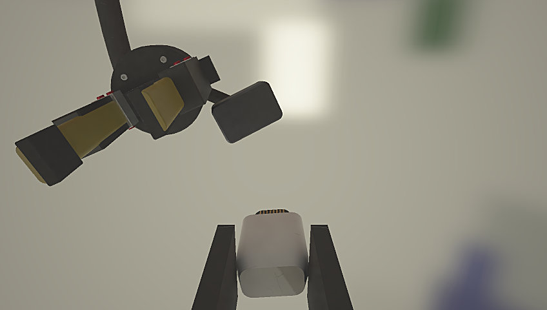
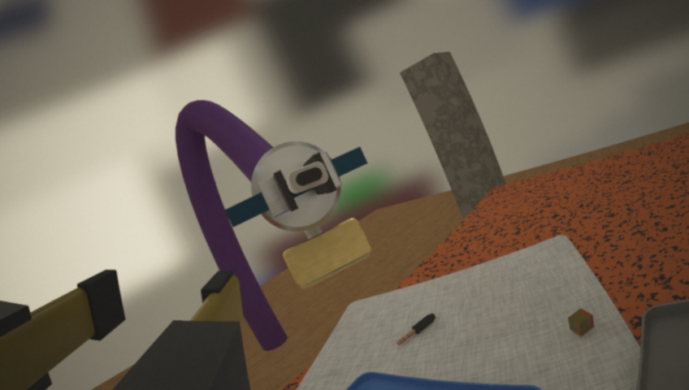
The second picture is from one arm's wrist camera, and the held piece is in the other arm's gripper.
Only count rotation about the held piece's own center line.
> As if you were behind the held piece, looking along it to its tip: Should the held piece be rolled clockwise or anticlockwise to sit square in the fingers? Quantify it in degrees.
4 deg clockwise
